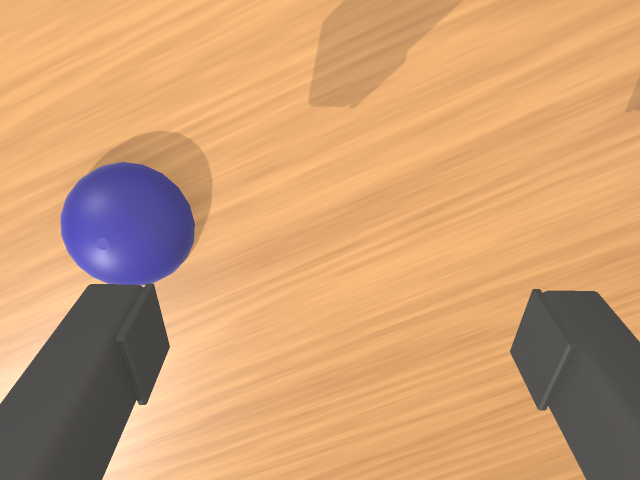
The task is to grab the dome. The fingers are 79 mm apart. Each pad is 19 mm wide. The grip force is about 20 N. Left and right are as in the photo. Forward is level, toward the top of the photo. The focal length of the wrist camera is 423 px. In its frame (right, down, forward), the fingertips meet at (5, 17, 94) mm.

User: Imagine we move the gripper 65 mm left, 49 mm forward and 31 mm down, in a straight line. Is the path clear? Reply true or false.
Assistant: true
